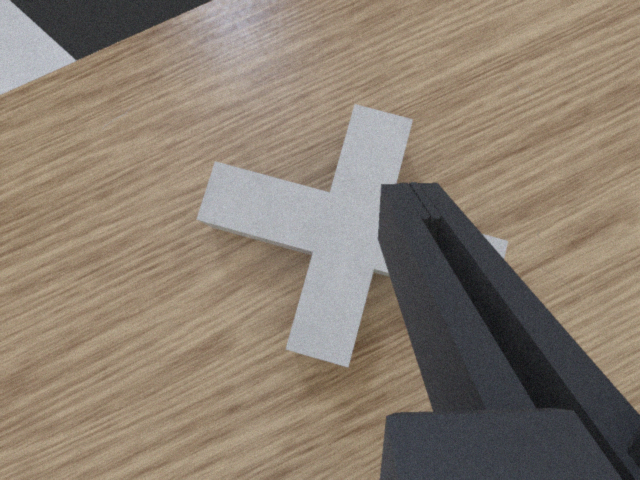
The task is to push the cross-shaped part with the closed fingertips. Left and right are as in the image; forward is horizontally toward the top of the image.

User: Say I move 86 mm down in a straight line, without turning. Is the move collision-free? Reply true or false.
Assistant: false
